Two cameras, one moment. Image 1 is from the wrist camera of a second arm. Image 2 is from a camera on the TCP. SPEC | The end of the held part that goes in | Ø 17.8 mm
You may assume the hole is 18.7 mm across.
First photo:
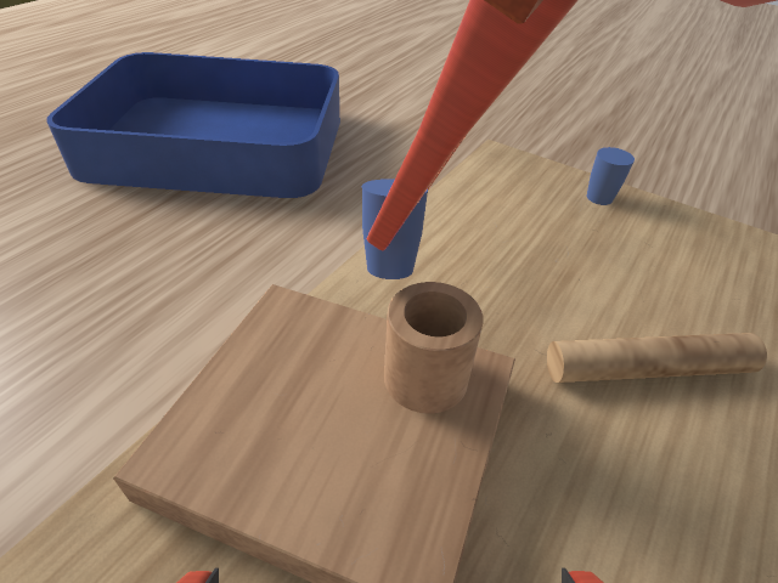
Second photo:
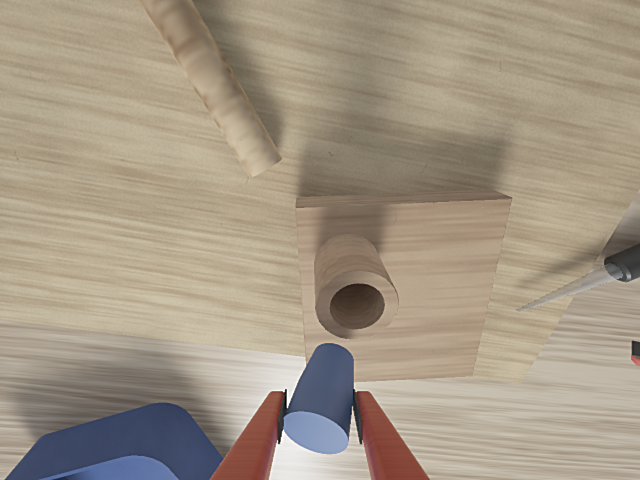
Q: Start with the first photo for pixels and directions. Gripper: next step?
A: Swing the held part's tail end 17.0° closer to the camera, pivoting on its leading end. Shift the held part 14.9 mm right and 12.9 mm closer to the camera. Then slide it straight in.
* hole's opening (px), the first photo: [435, 313]
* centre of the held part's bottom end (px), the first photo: [390, 269]
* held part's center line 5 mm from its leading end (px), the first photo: [391, 254]
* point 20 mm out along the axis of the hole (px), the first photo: [443, 261]
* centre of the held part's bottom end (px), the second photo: [333, 357]
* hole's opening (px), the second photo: [357, 307]
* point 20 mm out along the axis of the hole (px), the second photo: [368, 350]
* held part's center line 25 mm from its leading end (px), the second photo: [314, 431]
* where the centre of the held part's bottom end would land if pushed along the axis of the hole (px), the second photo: [332, 349]
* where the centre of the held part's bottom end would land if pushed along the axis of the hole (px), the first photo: [389, 279]
